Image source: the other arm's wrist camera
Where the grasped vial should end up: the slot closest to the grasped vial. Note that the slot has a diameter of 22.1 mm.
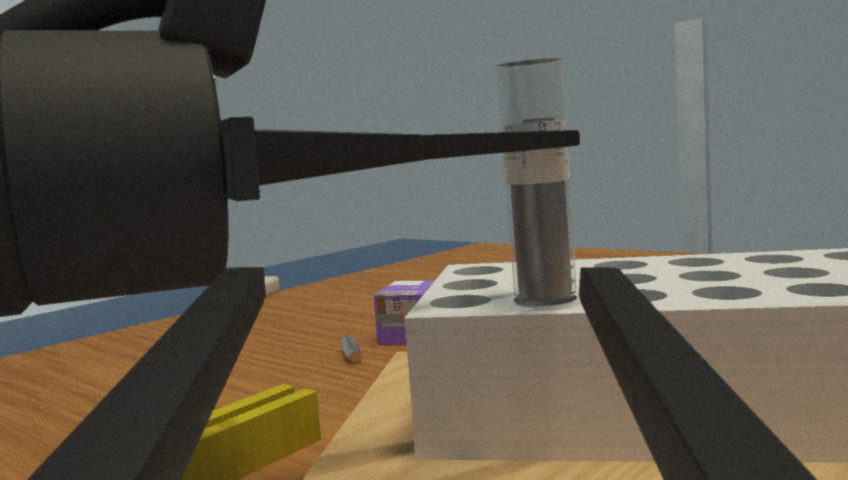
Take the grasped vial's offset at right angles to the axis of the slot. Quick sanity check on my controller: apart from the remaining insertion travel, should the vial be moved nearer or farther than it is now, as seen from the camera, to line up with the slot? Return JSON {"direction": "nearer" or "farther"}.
{"direction": "farther"}
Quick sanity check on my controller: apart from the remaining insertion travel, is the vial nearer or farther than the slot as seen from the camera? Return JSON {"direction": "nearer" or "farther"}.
{"direction": "nearer"}
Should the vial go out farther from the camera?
Yes
